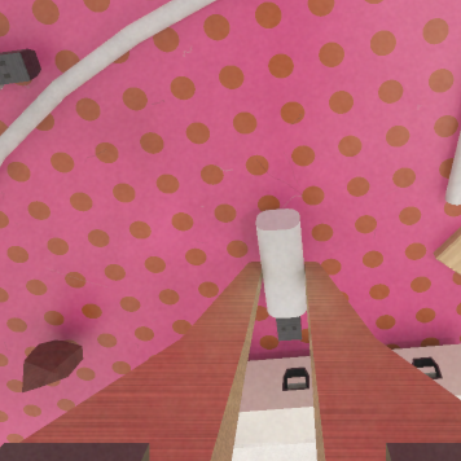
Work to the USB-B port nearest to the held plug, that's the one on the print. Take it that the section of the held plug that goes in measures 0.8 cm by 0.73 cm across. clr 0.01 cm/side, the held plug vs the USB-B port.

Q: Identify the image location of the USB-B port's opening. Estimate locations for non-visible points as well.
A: (296, 378)
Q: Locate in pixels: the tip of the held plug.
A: (290, 331)
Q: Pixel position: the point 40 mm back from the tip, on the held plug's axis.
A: (279, 238)
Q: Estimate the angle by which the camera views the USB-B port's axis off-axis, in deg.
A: 39 degrees
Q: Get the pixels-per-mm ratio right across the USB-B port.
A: 2.8
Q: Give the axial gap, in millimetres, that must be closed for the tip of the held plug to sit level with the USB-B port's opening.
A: 18 mm
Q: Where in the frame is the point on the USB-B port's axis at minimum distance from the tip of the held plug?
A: (290, 341)
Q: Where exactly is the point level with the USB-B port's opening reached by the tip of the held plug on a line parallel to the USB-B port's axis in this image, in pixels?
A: (295, 368)
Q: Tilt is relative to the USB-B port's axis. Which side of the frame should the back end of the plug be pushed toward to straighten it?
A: Left
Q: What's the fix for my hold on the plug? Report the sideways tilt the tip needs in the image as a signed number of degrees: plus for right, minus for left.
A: 2°
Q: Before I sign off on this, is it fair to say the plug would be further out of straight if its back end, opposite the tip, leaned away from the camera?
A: No
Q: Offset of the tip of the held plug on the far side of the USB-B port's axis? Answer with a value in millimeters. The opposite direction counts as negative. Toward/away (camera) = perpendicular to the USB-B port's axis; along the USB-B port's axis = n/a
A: 4
